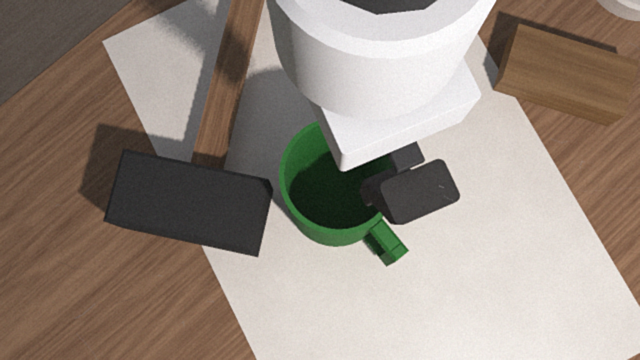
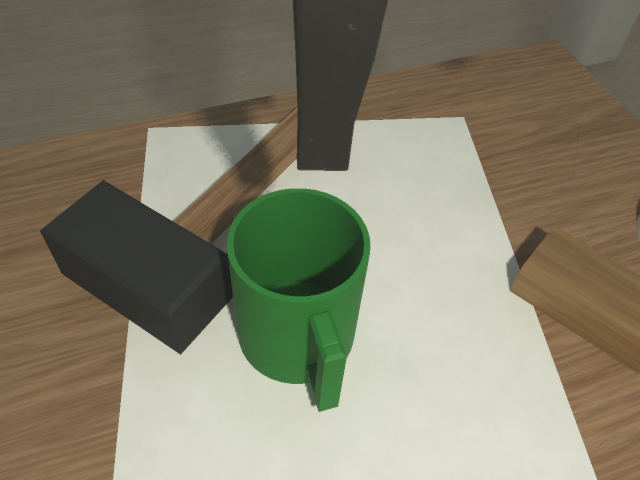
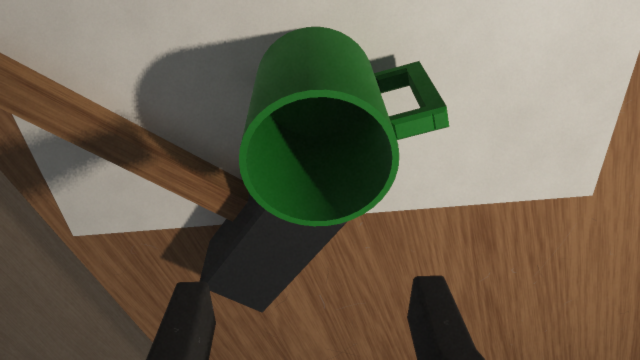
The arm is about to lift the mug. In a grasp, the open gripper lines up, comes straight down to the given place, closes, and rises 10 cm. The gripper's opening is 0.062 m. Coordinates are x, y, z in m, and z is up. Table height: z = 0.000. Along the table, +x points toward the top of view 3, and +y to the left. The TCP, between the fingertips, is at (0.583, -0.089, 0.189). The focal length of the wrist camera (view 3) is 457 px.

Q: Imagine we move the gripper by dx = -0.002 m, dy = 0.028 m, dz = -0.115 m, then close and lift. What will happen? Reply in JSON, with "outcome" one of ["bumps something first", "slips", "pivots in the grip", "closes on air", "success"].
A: {"outcome": "success"}

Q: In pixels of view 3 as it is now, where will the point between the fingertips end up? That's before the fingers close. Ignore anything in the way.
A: (253, 133)

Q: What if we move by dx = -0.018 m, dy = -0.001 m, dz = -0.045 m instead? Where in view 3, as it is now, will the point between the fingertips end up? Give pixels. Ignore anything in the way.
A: (312, 247)
